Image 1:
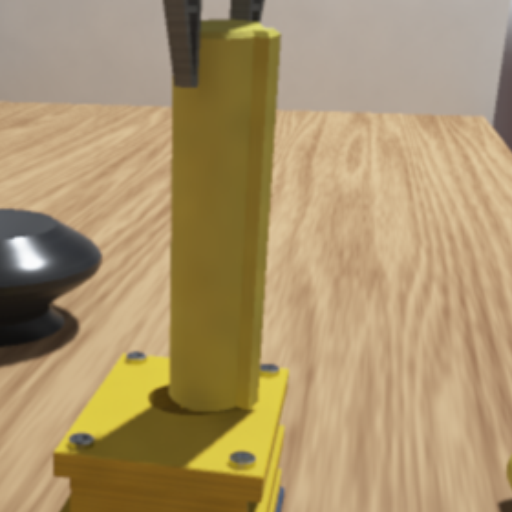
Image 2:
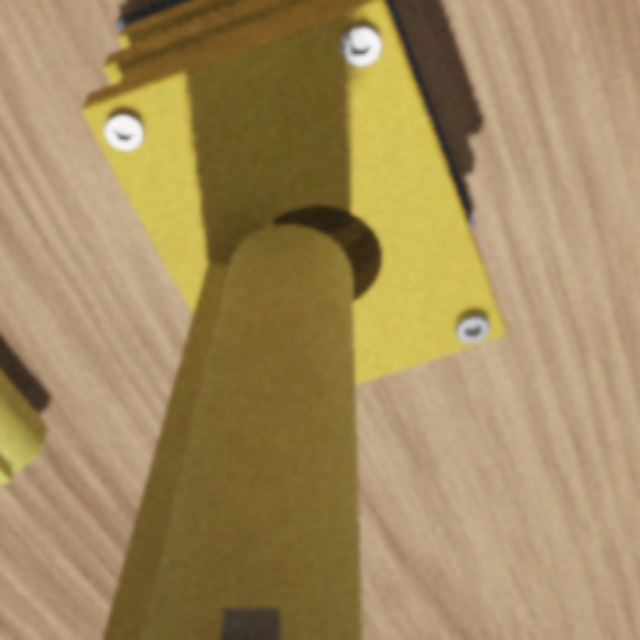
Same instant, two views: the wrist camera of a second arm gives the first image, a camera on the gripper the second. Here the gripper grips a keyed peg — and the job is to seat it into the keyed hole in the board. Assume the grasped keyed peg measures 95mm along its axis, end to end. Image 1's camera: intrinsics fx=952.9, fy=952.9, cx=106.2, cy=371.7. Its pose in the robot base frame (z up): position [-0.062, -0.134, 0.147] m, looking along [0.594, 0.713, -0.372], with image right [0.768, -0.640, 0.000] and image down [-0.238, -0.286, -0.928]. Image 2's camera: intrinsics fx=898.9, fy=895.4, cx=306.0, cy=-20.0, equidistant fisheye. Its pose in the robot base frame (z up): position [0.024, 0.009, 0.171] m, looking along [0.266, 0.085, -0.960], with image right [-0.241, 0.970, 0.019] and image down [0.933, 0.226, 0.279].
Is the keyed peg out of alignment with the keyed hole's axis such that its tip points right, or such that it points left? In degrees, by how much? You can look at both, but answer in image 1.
Right, 0.5°

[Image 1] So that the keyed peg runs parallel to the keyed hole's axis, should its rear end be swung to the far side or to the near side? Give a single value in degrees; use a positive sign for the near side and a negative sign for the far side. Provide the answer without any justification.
-6.6

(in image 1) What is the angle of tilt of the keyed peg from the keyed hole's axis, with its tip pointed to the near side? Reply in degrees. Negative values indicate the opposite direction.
-6.6

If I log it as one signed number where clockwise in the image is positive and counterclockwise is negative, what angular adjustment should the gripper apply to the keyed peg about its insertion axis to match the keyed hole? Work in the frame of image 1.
-21.0°

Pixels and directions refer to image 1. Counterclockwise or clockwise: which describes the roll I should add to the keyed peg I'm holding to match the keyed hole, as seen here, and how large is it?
Counterclockwise, 21.0°.

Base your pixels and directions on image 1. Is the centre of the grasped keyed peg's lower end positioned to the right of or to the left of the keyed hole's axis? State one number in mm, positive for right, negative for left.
+5.2

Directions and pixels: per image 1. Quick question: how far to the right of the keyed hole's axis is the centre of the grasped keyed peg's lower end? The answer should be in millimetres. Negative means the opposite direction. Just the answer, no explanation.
+5.2
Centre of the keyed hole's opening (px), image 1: (188, 398)
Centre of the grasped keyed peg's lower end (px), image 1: (207, 395)
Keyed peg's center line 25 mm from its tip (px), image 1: (210, 311)
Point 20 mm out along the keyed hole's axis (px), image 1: (190, 328)
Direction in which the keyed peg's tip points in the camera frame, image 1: [0.02, 0.88, 0.48]
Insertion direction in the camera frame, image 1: [0.00, 0.93, 0.37]
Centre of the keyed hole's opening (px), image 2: (317, 260)
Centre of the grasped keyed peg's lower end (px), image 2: (290, 276)
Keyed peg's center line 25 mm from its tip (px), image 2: (282, 358)
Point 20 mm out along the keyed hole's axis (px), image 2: (321, 334)
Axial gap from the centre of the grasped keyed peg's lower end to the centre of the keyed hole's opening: 1.2 mm
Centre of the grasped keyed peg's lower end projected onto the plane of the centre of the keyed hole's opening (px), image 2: (290, 272)
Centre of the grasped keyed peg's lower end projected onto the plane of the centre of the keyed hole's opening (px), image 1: (207, 399)
